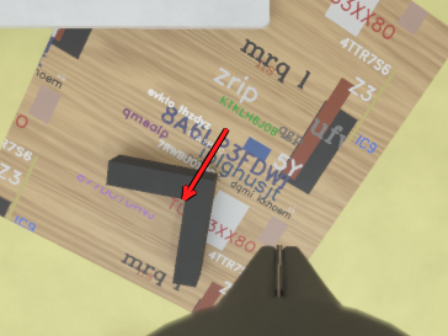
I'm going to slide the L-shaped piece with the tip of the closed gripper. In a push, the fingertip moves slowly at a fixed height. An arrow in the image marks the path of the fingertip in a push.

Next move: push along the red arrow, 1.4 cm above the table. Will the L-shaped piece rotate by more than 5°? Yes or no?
No
